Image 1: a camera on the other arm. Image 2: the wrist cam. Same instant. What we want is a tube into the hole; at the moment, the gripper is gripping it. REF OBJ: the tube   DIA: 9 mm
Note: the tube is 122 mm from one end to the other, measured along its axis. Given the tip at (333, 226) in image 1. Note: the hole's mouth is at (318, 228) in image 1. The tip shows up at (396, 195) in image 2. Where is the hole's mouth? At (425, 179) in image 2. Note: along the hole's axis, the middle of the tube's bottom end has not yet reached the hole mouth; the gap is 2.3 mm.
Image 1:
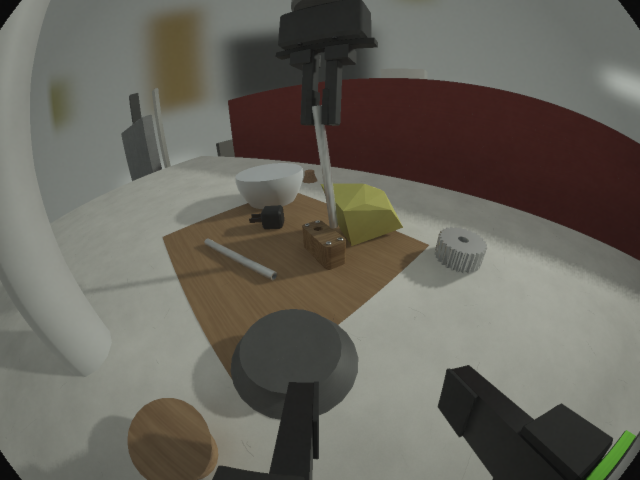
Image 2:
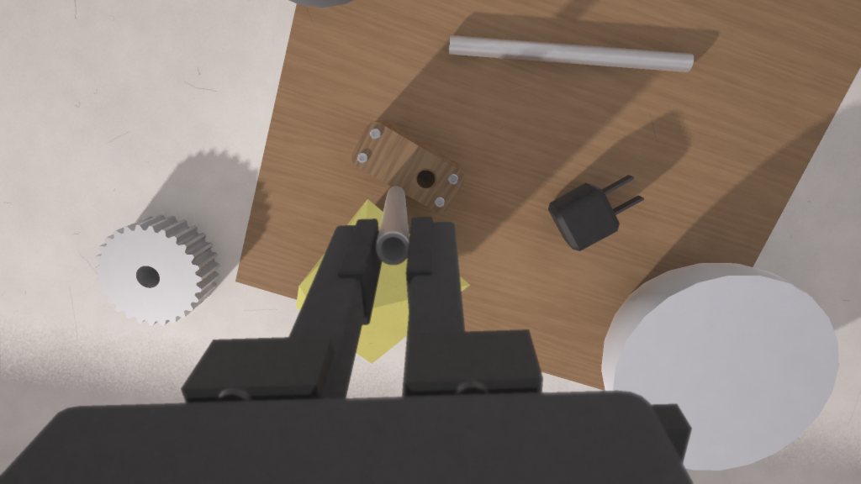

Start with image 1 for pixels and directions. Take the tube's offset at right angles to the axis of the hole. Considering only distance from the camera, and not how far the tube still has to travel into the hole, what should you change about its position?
Move it farther from the camera

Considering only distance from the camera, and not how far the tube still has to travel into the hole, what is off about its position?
It is too close to the camera

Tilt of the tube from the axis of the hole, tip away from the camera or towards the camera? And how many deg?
Away, 1 degree

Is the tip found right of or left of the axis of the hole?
Right

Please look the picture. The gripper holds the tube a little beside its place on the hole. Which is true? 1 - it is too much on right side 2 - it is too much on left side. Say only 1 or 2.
1

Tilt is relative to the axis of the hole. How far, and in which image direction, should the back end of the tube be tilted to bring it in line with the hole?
6° to the right

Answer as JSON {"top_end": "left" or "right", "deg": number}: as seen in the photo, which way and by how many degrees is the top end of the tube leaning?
{"top_end": "left", "deg": 6}
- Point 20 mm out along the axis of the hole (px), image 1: (317, 211)
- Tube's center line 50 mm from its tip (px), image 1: (327, 181)
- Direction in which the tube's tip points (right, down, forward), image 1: [0.14, 0.83, 0.54]
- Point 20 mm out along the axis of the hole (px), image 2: (424, 186)
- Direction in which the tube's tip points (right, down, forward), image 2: [-0.06, -0.22, 0.97]
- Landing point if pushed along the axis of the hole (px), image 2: (396, 194)
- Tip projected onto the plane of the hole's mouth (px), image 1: (333, 228)

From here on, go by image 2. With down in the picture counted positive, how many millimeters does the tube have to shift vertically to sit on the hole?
-7.4 mm

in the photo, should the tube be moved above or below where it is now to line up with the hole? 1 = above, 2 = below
1
